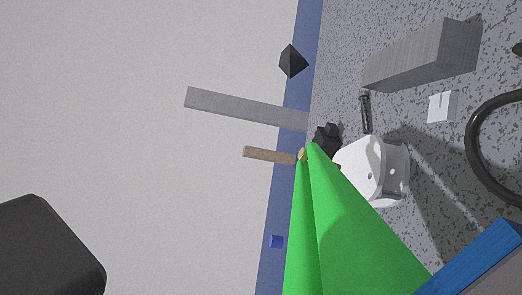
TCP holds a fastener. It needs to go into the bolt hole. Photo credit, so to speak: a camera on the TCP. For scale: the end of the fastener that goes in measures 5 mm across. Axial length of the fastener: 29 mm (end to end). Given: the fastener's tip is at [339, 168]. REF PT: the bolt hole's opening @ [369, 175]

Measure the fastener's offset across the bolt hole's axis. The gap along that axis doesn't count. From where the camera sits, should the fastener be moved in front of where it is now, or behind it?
behind

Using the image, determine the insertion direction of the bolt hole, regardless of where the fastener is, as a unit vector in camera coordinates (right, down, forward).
[0.97, 0.19, 0.14]

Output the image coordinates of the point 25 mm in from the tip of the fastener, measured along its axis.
[305, 155]

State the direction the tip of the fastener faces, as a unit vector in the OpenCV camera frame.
[0.92, 0.35, 0.19]

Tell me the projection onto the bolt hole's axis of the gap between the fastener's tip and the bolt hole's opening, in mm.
23.5 mm

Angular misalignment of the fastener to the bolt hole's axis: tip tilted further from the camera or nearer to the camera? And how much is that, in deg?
Further, 3°

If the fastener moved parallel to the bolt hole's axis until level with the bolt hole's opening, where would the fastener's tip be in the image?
[372, 174]

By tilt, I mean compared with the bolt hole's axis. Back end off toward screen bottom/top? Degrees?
Toward screen top, 9°

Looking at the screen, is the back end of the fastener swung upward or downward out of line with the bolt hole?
upward
